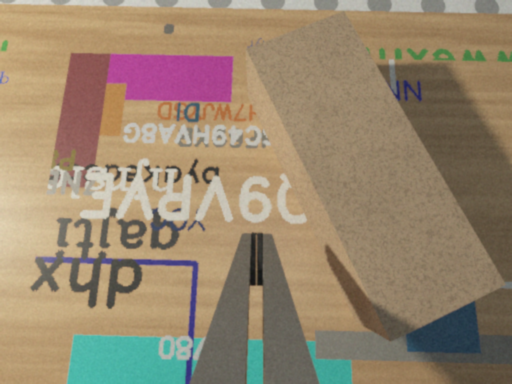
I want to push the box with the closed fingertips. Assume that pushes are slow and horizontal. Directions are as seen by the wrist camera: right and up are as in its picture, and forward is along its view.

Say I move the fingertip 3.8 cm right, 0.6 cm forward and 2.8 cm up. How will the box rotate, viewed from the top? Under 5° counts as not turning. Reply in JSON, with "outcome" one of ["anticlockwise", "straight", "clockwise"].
{"outcome": "straight"}

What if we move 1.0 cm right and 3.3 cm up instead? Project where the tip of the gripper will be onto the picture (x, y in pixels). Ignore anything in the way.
(281, 160)

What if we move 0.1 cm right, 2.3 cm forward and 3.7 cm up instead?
(259, 157)

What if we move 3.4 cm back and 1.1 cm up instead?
(257, 221)
